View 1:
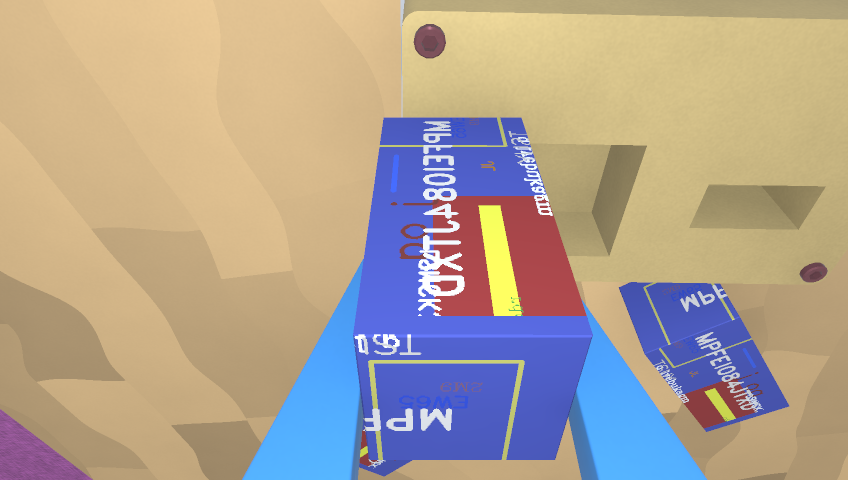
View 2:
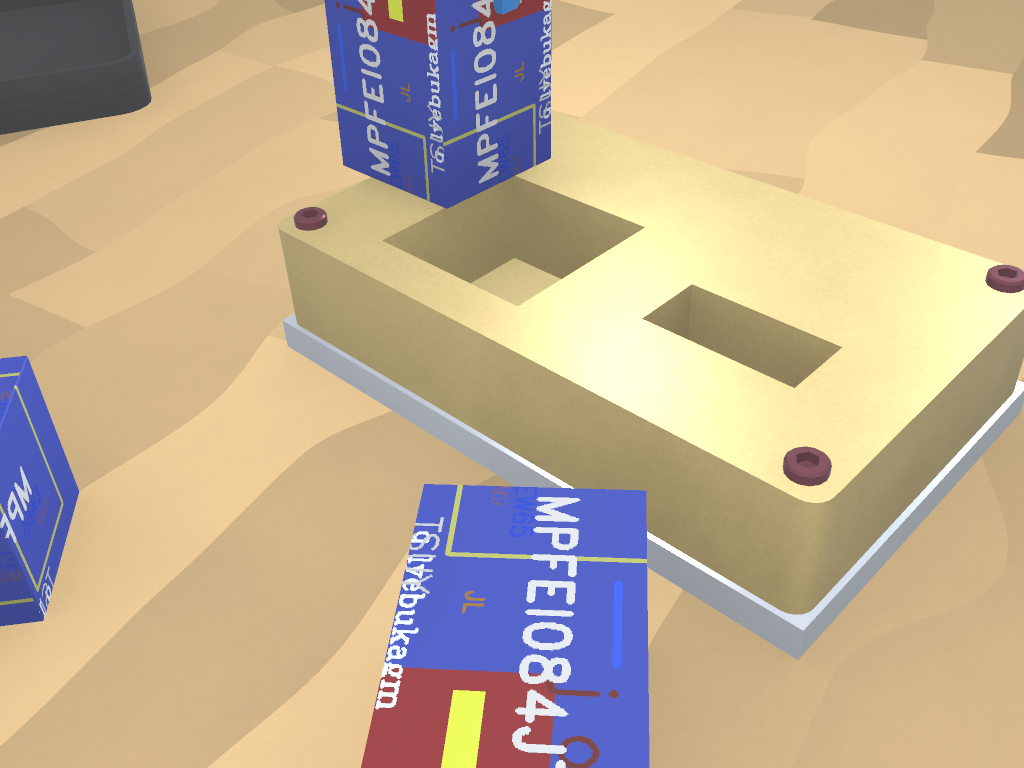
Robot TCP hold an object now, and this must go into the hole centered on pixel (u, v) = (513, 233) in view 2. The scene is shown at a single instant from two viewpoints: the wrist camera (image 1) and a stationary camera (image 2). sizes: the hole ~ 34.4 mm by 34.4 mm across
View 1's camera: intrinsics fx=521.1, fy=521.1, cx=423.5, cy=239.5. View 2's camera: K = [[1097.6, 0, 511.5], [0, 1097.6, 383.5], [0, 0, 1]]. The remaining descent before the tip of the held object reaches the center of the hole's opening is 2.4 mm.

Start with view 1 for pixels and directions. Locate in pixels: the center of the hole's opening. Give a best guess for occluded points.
(557, 204)
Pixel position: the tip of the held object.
(450, 176)
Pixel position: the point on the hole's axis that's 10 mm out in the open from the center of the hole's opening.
(566, 230)
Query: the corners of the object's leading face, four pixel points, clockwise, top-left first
(383, 117), (521, 117), (507, 227), (389, 226)
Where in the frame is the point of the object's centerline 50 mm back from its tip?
(462, 343)
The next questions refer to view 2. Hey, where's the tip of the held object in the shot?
(447, 162)
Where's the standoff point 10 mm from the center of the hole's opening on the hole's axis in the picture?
(511, 184)
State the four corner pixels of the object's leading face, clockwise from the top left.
(343, 166), (447, 122), (550, 159), (446, 209)
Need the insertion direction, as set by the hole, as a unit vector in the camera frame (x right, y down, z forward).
[0.04, 0.79, 0.61]
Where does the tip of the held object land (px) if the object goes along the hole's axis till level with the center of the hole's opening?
(448, 173)
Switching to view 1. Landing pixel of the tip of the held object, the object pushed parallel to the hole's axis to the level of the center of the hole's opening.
(449, 170)
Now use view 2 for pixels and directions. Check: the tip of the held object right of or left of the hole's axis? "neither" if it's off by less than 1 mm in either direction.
Left
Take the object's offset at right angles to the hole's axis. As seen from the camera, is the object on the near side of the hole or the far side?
far
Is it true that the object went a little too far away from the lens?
Yes
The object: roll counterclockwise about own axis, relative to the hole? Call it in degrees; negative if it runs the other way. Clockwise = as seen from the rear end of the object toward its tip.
+1
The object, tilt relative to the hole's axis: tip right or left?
Left
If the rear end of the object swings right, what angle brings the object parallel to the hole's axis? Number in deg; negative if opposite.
-2
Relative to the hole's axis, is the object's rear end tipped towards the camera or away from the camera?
Away
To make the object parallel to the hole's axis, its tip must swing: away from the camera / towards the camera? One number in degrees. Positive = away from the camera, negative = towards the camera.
+2
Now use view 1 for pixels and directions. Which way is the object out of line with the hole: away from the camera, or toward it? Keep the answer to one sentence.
It is out of line toward the camera.
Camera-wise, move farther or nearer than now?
Farther
